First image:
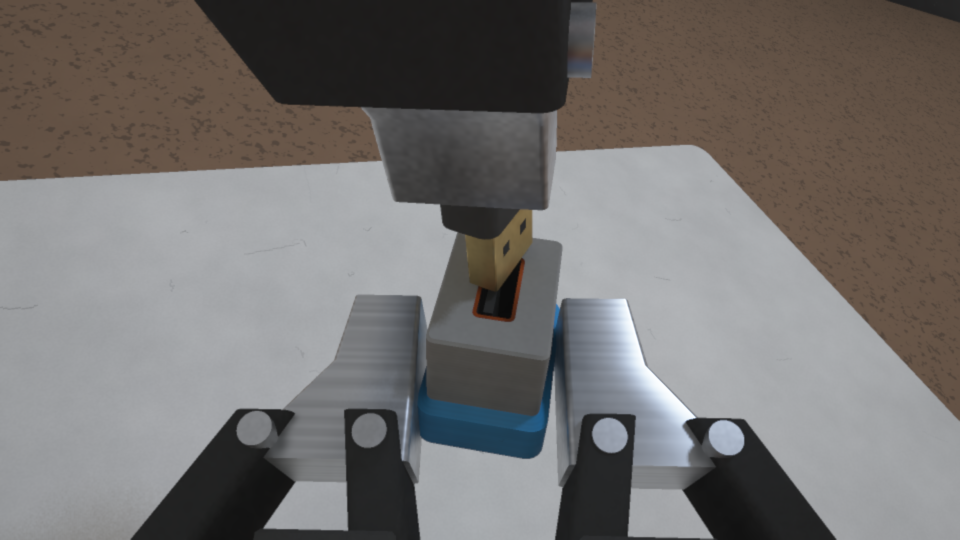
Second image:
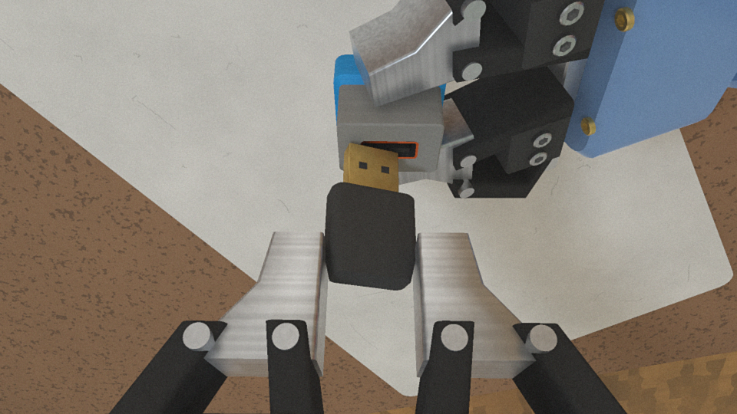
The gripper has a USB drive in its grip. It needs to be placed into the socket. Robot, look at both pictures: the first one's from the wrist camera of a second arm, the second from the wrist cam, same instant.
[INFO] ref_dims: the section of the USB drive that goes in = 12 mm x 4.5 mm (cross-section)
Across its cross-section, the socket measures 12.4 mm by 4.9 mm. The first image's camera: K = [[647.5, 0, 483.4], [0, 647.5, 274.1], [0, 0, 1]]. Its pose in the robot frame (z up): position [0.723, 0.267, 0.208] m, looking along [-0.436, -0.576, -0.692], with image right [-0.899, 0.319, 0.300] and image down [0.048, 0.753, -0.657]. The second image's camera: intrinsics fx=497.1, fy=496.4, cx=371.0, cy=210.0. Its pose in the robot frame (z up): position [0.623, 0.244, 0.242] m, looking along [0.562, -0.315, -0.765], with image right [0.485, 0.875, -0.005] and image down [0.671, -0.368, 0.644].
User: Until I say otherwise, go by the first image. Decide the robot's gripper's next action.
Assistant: Swing the USB drive's tail end 6° right, pivoting on its leading end. Turn it 19° counterclockwise, as seen from its tail end. Shift the USB drive 0.0043 m to the near side. Then push it straight in.
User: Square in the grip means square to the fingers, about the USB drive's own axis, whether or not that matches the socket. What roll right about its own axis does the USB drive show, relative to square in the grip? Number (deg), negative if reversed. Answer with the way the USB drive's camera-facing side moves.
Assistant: -19
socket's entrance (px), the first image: (499, 285)
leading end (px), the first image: (501, 262)
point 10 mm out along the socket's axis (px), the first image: (504, 232)
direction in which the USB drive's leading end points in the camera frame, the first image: [0.05, 0.73, 0.68]
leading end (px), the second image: (371, 152)
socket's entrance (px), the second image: (389, 150)
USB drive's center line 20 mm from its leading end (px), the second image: (370, 228)
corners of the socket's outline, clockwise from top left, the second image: (362, 142), (416, 143), (414, 157), (363, 156)
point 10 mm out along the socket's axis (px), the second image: (389, 183)
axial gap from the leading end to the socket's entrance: 0.0006 m
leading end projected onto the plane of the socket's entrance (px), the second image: (371, 150)
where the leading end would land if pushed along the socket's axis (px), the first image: (501, 265)
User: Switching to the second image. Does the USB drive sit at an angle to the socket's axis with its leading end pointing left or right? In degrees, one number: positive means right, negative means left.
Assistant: 0
